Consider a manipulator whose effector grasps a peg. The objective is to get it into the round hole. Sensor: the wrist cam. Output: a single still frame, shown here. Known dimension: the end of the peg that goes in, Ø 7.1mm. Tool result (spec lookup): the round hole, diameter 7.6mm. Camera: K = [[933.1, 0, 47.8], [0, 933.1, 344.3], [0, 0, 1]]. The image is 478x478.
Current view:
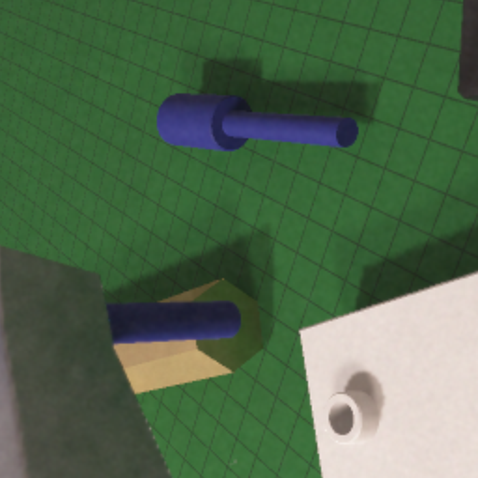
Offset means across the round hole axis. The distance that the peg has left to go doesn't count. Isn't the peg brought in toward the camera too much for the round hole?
Yes
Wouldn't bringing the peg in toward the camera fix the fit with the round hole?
No
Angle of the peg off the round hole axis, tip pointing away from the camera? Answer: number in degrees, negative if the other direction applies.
+8
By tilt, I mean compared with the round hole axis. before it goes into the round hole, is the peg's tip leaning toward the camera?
no
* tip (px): (227, 319)
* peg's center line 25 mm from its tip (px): (127, 323)
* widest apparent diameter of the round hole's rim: 34 px
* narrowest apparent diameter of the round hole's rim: 25 px
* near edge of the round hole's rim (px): (354, 418)
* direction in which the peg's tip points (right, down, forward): [0.81, -0.04, 0.58]
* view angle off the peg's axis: 44°
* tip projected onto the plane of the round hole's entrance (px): (384, 320)
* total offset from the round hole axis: 24.9 mm
